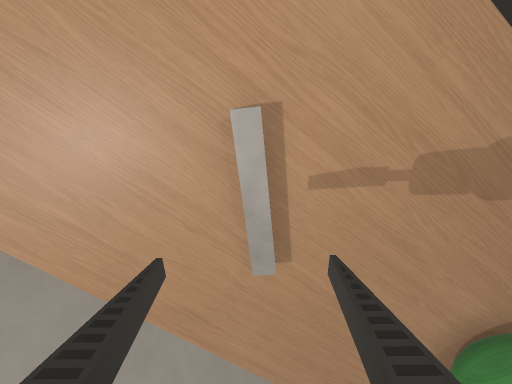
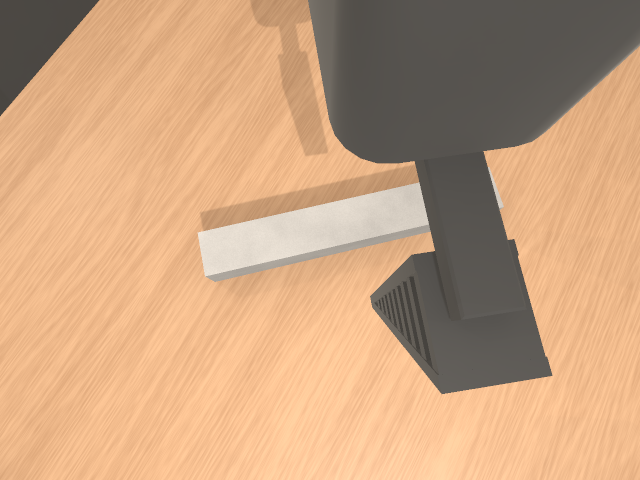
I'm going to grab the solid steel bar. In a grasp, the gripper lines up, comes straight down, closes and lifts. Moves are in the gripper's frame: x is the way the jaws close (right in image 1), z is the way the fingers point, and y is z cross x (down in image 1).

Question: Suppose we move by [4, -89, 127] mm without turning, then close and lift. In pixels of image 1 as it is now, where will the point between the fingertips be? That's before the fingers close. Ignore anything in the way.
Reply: [252, 113]

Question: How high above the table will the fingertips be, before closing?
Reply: 9 mm

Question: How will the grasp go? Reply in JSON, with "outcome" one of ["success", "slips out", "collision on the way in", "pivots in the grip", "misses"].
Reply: {"outcome": "pivots in the grip"}

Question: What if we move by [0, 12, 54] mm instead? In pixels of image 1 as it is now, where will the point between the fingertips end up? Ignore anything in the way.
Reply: [249, 236]

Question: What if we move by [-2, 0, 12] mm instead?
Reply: [243, 255]
